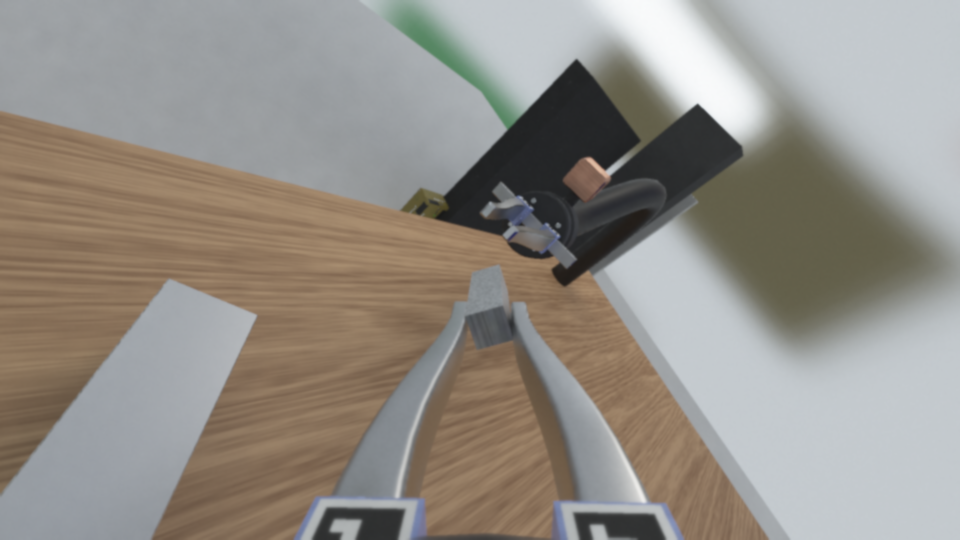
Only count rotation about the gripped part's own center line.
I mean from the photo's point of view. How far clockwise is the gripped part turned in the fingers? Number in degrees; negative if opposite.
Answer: -17
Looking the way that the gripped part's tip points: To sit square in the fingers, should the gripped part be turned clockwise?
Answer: yes
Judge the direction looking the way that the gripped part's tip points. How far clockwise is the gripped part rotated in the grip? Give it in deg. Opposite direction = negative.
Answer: -17
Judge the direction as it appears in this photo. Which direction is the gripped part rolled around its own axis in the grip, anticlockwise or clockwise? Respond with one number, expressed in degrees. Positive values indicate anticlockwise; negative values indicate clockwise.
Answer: 17
